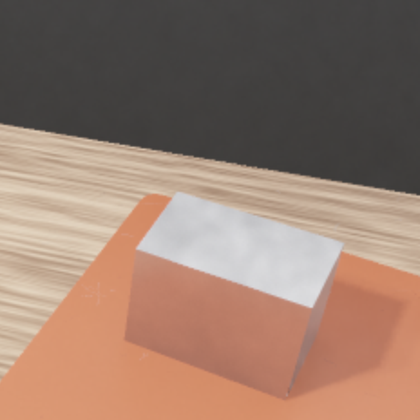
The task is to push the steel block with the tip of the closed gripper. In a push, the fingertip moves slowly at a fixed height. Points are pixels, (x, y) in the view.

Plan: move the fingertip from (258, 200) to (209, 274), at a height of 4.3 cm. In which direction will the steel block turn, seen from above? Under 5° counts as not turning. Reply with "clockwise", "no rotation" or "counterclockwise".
counterclockwise
